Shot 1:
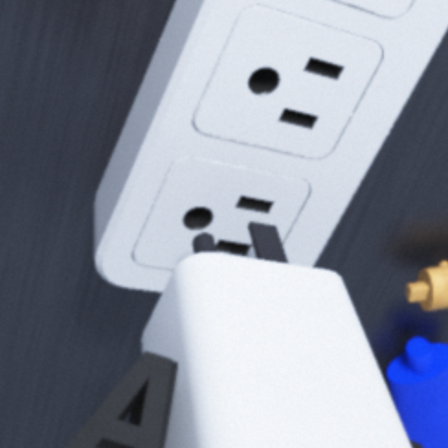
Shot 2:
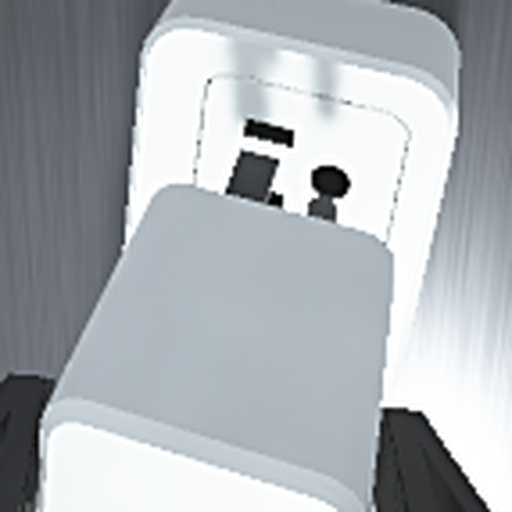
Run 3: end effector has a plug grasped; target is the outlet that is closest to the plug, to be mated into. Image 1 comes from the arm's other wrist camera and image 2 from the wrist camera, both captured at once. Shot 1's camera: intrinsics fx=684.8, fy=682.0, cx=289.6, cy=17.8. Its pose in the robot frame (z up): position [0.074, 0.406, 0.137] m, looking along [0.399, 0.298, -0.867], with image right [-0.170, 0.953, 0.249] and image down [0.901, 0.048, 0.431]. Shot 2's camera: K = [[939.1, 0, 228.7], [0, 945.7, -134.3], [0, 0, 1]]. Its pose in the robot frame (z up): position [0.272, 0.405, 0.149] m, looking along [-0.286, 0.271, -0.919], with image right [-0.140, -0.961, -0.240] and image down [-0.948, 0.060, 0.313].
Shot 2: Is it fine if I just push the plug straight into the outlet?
Yes. It's lined up and straight, so push it straight in.
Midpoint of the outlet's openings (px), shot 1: x=222, y=222
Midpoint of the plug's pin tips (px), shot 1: x=228, y=243
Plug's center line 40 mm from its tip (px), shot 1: x=270, y=418
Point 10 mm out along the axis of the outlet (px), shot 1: x=230, y=255
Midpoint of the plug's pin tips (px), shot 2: x=286, y=197
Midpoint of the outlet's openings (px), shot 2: x=294, y=173
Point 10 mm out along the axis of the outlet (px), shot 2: x=283, y=213
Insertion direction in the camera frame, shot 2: [0.24, -0.31, 0.92]
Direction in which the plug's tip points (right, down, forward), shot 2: [0.24, -0.31, 0.92]
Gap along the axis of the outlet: 6 mm
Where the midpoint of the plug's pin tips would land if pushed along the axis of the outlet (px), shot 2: x=293, y=172
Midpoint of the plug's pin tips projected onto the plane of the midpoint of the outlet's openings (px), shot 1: x=223, y=223
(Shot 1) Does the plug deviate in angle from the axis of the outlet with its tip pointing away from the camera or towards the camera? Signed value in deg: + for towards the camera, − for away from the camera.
0
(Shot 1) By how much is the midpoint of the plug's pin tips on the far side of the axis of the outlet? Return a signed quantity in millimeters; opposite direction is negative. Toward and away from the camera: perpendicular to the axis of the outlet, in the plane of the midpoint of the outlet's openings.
0
